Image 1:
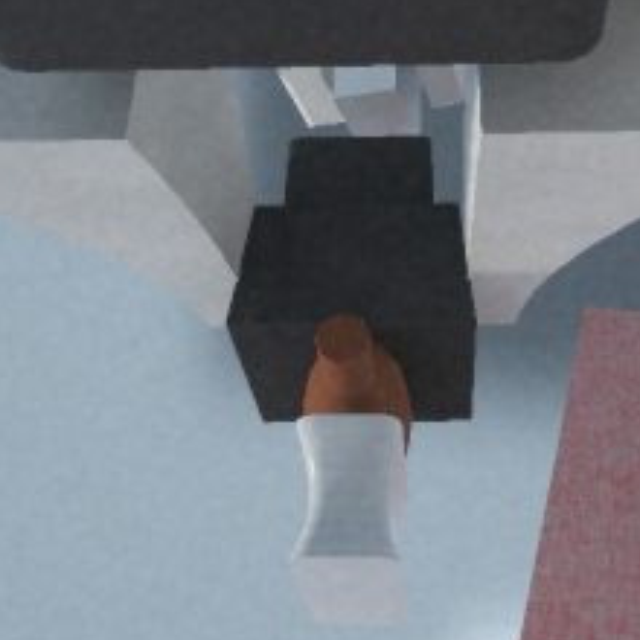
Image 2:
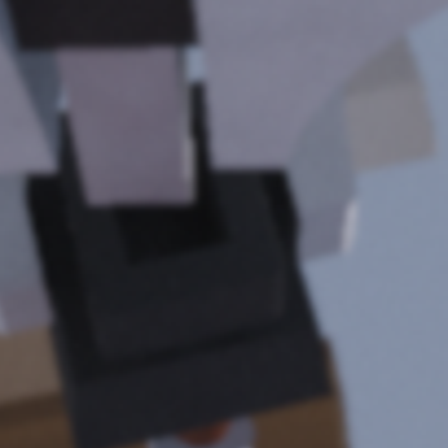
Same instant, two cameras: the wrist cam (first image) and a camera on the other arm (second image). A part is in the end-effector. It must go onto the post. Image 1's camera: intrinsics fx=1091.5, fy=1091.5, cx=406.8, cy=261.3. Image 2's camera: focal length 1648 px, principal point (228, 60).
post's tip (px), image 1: (377, 121)
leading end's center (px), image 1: (365, 184)
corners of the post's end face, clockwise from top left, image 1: (333, 98), (395, 88), (419, 142), (361, 151)
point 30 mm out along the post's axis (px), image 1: (371, 300)
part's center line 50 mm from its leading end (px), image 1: (355, 529)
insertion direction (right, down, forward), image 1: [0.01, -0.86, 0.50]
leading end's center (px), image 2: (162, 190)
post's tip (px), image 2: (140, 139)
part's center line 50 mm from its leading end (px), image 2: (180, 364)
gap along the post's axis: 11.2 mm
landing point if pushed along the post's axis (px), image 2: (156, 137)
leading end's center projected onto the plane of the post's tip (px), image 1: (367, 122)
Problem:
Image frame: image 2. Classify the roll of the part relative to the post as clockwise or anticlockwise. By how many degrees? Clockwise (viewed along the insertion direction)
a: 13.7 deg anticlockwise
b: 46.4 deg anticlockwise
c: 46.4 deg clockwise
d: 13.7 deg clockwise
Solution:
d
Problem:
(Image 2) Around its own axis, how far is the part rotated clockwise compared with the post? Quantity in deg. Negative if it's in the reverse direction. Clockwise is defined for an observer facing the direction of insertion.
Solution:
13.7
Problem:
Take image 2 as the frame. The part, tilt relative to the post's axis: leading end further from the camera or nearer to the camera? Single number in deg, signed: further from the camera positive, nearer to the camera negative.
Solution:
-0.4
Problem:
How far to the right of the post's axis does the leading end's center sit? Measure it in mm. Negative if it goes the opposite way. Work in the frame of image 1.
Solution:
-1.4
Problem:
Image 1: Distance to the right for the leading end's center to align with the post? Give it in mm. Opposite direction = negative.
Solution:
1.4
